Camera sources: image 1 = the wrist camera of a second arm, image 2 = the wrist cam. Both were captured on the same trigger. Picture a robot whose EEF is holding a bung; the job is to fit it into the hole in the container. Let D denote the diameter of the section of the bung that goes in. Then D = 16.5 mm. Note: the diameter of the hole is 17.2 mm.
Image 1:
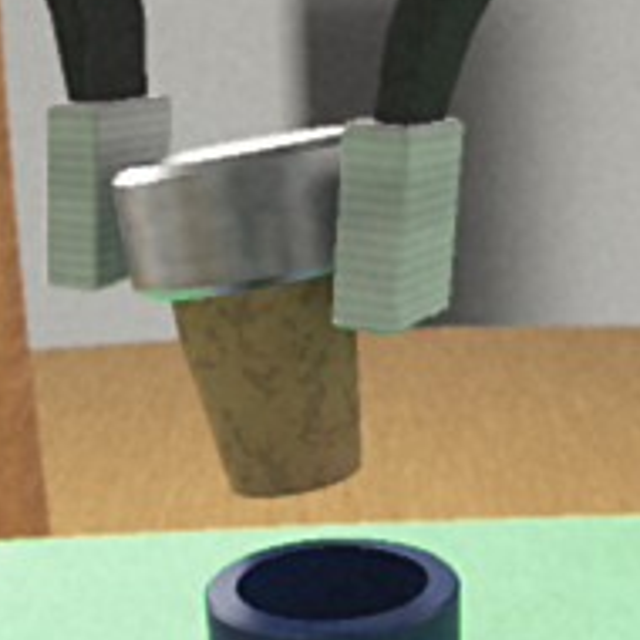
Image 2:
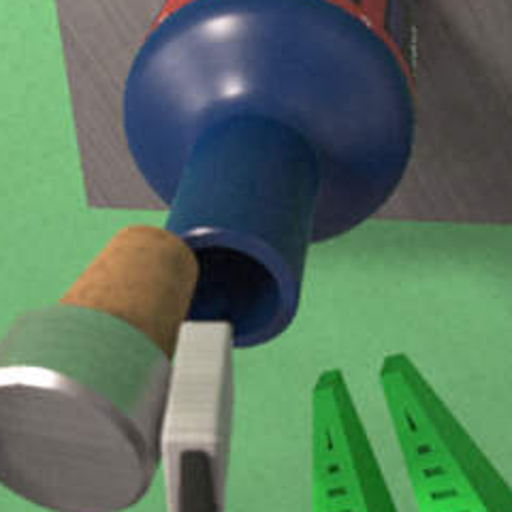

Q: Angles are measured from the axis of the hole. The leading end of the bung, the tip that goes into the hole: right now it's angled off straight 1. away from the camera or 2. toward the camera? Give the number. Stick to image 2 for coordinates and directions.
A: 2
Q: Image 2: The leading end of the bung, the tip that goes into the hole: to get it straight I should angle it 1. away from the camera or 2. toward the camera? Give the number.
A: 1
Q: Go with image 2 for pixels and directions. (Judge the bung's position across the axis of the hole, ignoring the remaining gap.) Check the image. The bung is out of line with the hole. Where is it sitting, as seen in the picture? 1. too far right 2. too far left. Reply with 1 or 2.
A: 2
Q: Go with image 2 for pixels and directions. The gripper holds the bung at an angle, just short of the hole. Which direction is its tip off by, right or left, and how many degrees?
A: Right, 6 degrees
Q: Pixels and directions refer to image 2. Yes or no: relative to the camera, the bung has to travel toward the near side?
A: No
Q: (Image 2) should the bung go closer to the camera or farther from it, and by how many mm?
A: farther from the camera, 7.2 mm
